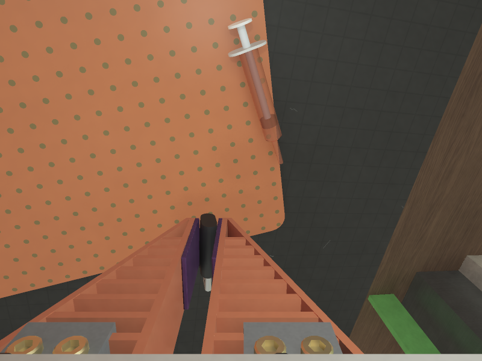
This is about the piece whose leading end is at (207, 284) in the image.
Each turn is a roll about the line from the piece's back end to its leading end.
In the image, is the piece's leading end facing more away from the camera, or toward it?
away
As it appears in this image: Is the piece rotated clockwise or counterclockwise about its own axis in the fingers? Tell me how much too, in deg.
12° counterclockwise
